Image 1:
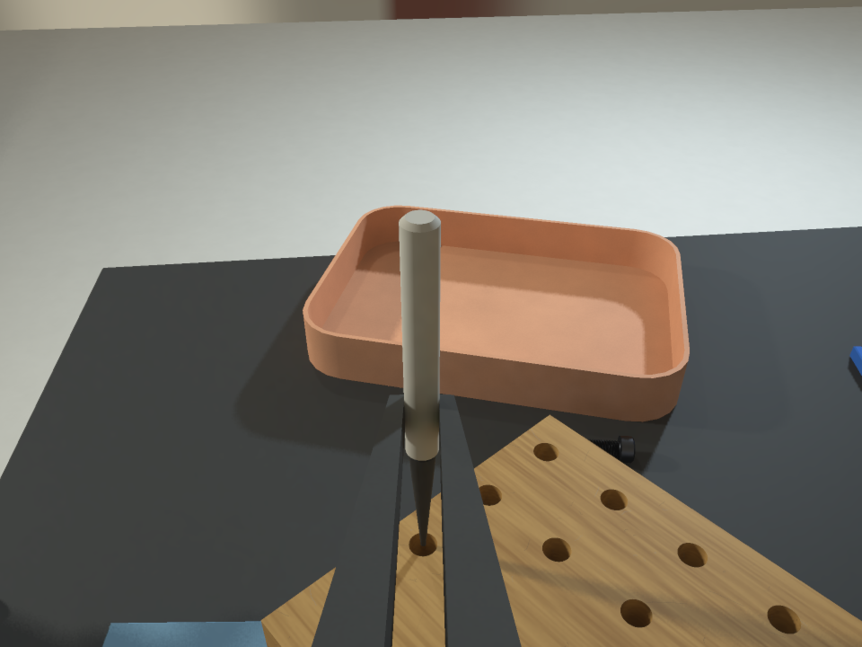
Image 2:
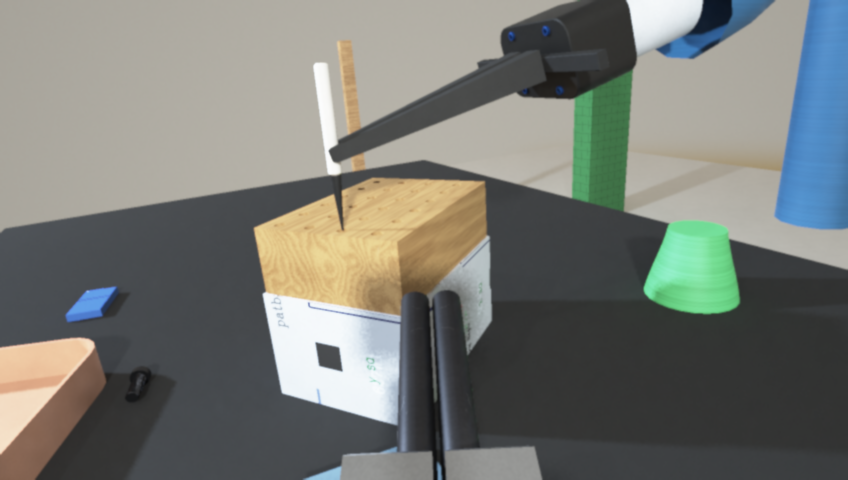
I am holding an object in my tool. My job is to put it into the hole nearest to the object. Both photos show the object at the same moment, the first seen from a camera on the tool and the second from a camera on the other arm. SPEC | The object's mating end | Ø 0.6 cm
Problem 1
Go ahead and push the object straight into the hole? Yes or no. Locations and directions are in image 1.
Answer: Yes. It's lined up and straight, so slide it straight in.
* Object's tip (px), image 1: (423, 544)
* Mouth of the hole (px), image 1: (423, 544)
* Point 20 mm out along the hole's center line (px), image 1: (422, 486)
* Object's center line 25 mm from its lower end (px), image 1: (422, 470)
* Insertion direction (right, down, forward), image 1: [0.00, 0.81, 0.59]
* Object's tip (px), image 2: (342, 230)
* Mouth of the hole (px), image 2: (342, 230)
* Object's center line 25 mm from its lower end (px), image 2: (336, 184)
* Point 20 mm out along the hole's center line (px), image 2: (337, 194)
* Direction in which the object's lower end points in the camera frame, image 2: [0.07, 0.94, 0.32]
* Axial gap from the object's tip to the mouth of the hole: 0.2 mm
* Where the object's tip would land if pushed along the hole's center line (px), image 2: (342, 230)
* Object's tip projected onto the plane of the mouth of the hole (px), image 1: (423, 544)
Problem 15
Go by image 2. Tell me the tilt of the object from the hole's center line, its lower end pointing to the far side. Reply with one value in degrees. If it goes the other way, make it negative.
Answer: 0.0
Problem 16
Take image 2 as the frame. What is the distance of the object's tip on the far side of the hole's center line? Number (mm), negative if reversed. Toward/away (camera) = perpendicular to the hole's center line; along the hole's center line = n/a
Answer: 0.1
